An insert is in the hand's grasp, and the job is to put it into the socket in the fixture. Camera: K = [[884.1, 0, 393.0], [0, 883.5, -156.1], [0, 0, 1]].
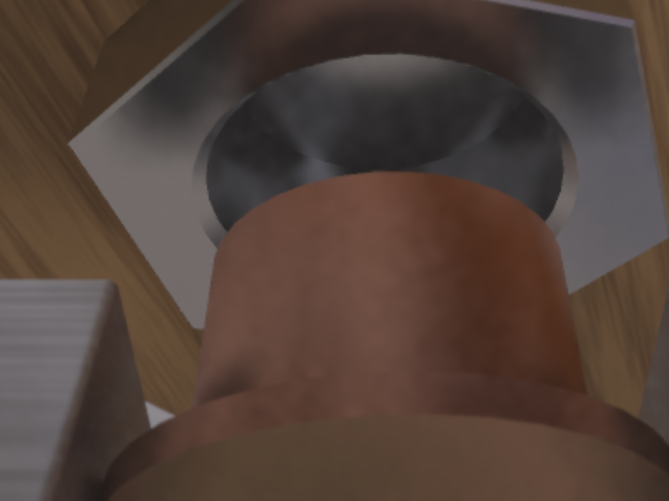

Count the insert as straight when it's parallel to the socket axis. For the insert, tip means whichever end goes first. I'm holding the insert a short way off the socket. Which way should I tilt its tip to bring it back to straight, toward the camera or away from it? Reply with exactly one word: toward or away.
away

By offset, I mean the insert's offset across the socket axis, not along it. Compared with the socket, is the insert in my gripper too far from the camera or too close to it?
It's too close to the camera.
